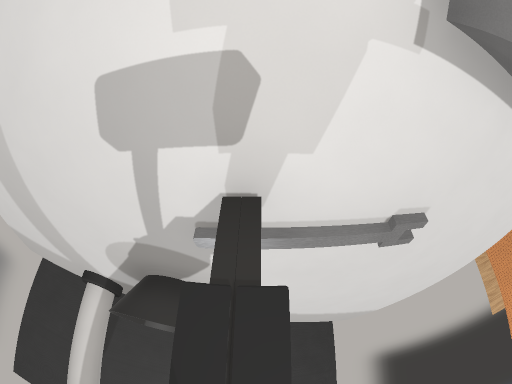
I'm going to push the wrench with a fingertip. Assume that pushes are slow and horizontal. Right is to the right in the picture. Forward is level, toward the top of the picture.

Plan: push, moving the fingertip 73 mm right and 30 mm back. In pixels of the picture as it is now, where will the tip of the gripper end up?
[345, 233]

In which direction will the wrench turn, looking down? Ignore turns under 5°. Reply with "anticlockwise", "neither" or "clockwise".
neither
